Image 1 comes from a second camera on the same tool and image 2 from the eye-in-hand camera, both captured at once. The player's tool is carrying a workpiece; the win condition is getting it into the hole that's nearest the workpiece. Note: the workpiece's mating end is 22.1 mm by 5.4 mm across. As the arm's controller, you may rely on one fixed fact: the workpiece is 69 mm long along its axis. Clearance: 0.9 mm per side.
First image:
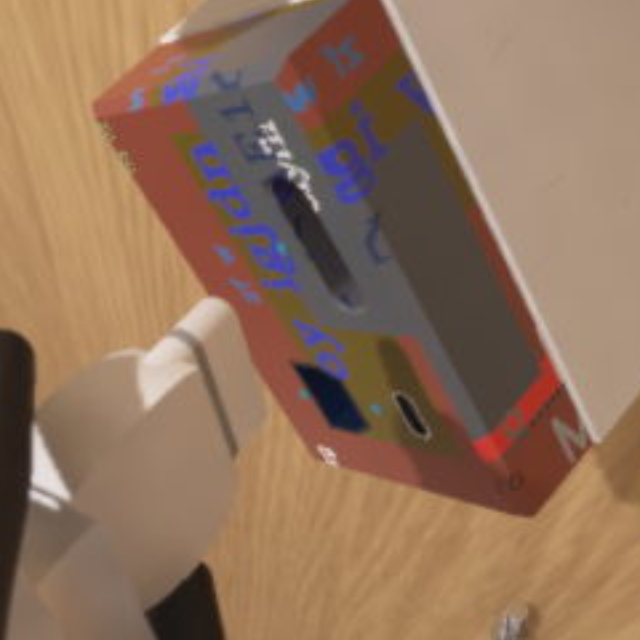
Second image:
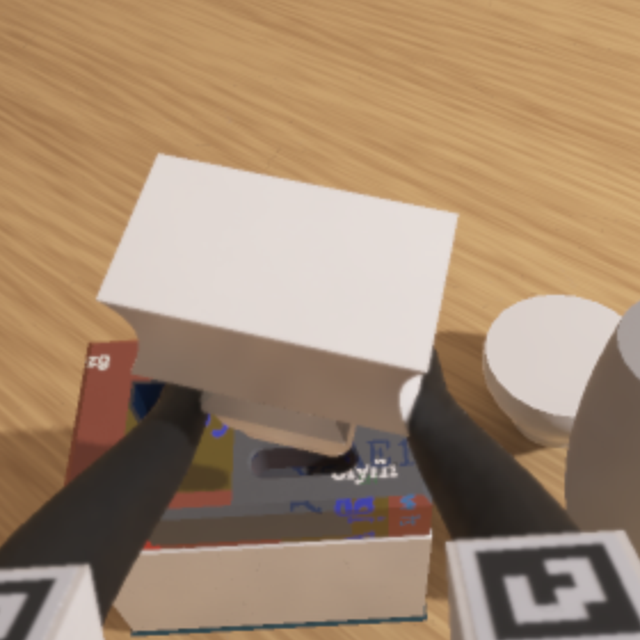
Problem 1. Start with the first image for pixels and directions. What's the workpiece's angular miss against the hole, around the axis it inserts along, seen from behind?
15.3 degrees clockwise

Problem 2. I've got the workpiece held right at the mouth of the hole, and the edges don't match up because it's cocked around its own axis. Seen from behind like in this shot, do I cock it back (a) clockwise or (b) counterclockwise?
b

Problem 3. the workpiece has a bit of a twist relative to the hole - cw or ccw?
cw

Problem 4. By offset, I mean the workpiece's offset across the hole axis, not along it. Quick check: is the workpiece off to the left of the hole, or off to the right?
It's off to the right.

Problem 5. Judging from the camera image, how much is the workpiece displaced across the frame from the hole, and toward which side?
3 mm toward the right

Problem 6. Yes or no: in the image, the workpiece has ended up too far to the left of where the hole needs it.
No

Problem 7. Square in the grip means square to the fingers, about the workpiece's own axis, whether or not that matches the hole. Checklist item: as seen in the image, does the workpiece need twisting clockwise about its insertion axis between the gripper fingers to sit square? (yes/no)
No

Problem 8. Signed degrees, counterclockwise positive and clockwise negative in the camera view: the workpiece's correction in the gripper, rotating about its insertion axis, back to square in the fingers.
15.8°

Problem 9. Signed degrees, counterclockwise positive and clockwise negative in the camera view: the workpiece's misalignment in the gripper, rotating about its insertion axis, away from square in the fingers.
-15.8°

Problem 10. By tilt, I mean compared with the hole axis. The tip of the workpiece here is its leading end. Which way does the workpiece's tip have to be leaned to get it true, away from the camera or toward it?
Toward

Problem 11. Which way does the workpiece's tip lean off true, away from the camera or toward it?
Away

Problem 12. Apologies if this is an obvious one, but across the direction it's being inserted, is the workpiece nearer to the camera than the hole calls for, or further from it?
nearer

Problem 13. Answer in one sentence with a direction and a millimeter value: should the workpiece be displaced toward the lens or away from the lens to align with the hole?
It should be displaced 6 mm away from the lens.

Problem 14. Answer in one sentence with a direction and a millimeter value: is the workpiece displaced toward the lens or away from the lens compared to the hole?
It is displaced 6 mm toward the lens.
